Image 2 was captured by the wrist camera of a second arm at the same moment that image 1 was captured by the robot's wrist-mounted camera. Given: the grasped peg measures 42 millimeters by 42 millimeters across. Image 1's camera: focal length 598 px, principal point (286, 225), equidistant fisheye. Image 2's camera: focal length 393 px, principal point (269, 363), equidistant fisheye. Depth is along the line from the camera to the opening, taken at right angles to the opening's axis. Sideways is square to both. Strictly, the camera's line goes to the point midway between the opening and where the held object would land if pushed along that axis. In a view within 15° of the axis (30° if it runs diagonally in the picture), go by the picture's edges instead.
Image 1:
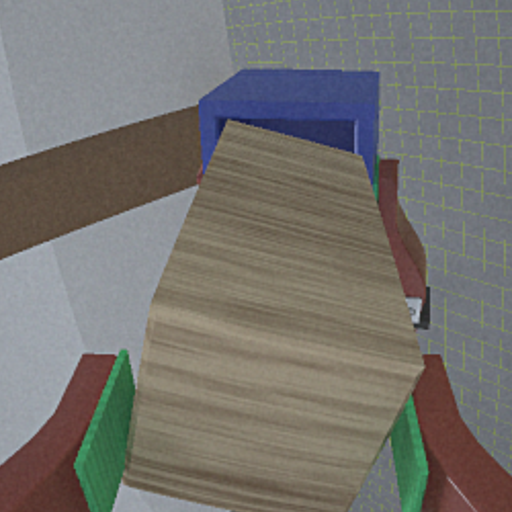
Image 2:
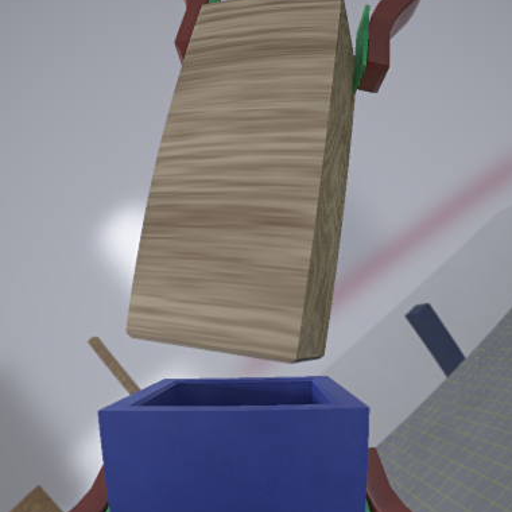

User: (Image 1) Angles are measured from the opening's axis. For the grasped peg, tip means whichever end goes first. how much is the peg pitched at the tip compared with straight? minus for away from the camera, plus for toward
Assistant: -4°
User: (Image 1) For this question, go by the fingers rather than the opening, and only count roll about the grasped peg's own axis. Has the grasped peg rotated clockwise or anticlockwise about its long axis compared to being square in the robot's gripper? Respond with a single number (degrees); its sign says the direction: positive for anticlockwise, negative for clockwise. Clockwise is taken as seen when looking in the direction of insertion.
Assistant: -16
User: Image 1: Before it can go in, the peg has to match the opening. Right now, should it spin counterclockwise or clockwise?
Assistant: counterclockwise
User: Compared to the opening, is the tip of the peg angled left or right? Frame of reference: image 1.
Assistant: Left.
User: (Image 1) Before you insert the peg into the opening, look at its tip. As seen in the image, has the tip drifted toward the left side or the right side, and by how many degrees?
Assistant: The left side, 8 degrees
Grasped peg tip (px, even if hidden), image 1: (277, 198)
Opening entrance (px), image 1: (285, 185)
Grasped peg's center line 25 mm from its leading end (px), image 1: (274, 232)
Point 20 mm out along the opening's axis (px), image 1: (273, 209)
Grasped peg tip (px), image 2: (235, 349)
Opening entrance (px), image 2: (239, 389)
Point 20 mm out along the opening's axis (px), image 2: (237, 315)
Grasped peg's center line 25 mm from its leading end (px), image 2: (248, 257)
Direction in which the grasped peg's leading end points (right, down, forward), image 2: [-0.14, 0.99, 0.08]
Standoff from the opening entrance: 0.0109 m
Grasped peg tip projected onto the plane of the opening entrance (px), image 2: (236, 389)
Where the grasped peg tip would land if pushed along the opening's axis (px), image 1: (284, 185)
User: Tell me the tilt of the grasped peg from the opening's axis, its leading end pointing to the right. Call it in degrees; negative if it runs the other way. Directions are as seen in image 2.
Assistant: -9
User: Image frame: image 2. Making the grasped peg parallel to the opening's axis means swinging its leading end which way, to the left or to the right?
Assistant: Right
